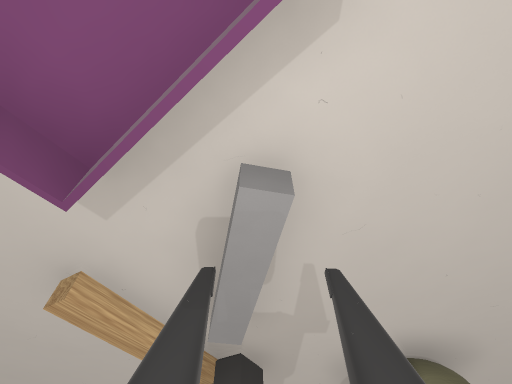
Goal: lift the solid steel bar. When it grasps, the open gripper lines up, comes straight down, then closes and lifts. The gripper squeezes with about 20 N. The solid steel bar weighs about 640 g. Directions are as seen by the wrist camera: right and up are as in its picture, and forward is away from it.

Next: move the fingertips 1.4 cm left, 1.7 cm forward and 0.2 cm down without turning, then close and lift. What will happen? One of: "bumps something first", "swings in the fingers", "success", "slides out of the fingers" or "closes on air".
closes on air
